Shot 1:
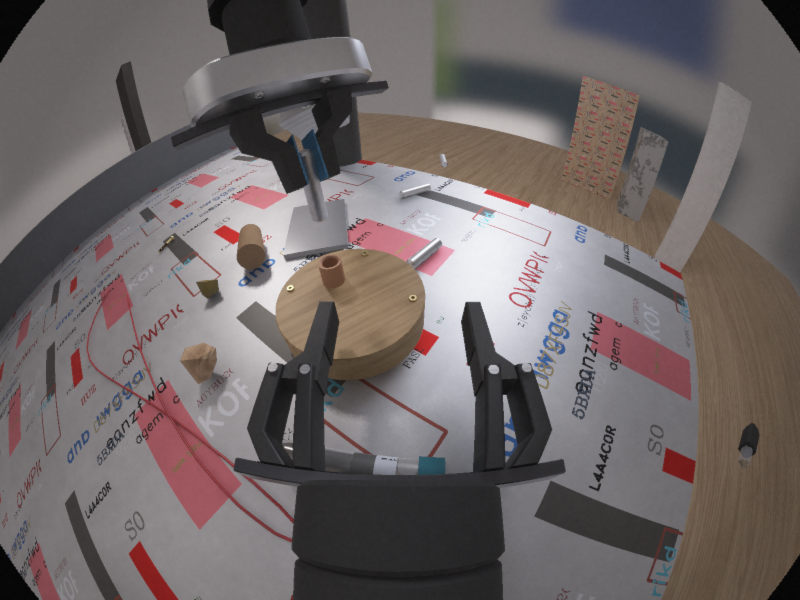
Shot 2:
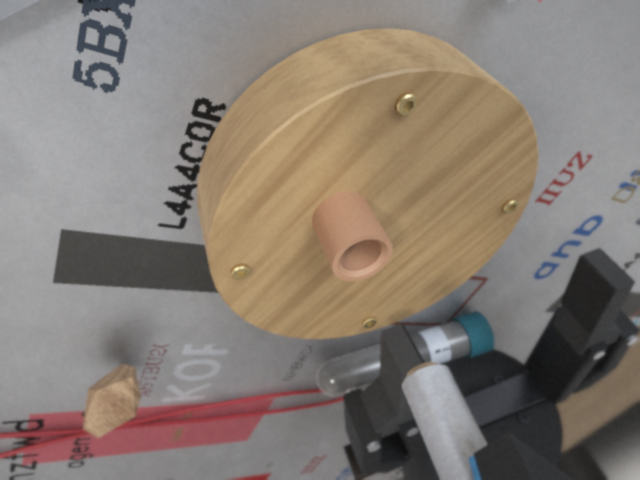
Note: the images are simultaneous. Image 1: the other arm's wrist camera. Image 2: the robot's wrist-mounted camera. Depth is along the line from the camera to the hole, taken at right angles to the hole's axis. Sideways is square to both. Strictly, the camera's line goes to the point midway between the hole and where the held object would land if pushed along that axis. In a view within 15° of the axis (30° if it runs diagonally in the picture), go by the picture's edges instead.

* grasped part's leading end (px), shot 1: (320, 219)
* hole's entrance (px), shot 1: (329, 261)
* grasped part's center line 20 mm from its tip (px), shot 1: (312, 188)
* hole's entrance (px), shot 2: (362, 258)
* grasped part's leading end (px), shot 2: (422, 371)
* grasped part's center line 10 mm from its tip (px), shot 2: (444, 419)
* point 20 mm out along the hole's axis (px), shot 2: (397, 324)
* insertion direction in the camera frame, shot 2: [-0.30, -0.68, 0.67]
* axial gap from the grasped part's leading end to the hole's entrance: 32 mm
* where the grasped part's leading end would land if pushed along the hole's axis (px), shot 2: (363, 258)
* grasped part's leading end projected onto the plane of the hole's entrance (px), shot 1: (329, 261)
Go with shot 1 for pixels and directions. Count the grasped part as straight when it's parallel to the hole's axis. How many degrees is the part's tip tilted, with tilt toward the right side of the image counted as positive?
2.6°
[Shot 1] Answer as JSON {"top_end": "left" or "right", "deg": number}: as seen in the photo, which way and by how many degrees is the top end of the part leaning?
{"top_end": "left", "deg": 2.6}
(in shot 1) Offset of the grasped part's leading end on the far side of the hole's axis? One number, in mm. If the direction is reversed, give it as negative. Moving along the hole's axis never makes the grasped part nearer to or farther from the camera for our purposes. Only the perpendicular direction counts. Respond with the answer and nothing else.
0
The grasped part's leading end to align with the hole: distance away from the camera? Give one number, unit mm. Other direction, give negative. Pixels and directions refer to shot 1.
0
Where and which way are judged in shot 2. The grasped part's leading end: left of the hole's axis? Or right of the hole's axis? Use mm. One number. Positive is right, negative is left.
0
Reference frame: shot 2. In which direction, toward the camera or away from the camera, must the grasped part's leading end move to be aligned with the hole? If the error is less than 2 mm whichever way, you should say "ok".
ok
